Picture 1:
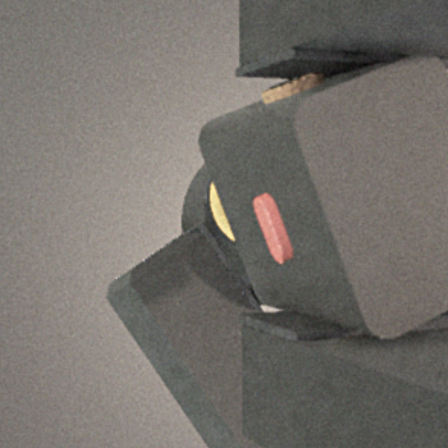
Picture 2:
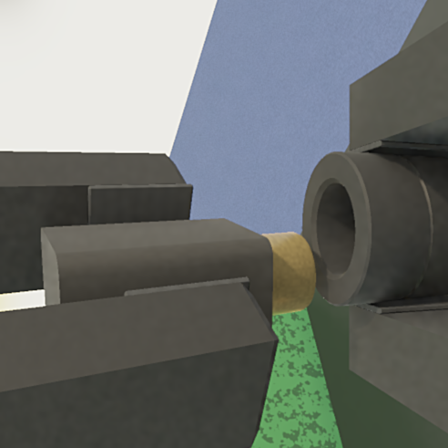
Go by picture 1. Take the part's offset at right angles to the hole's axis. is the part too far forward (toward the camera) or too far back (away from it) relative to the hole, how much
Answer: too far forward, 10.0 mm

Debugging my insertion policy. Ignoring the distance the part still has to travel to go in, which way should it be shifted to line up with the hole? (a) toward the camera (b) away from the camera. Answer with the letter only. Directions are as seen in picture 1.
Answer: b

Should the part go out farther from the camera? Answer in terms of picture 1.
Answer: Yes

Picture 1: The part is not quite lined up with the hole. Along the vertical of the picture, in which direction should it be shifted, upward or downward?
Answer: Downward

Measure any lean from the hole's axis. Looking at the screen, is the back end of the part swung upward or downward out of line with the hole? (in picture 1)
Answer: downward
